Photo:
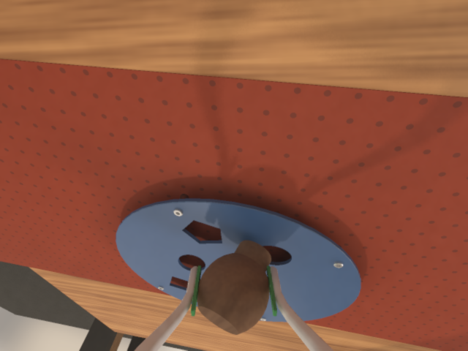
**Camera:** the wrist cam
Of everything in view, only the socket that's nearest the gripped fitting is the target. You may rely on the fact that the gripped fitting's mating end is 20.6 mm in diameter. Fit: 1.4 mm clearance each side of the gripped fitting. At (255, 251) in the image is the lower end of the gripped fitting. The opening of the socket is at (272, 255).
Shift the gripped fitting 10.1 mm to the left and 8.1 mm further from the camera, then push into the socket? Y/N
No. That move goes the wrong way. Swing the gripped fitting's tail end 18° to the right, pivoting on its leading end. Shift the gripped fitting 10.1 mm to the right and 8.1 mm further from the camera. Then push it straight in.
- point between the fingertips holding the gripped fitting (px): (233, 268)
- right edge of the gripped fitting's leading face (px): (271, 258)
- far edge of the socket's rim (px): (270, 264)
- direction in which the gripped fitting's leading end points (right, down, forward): [0.49, -0.65, 0.59]
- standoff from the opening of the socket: 3.2 mm
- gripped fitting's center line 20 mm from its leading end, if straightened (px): (250, 284)
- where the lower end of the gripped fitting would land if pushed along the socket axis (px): (256, 246)
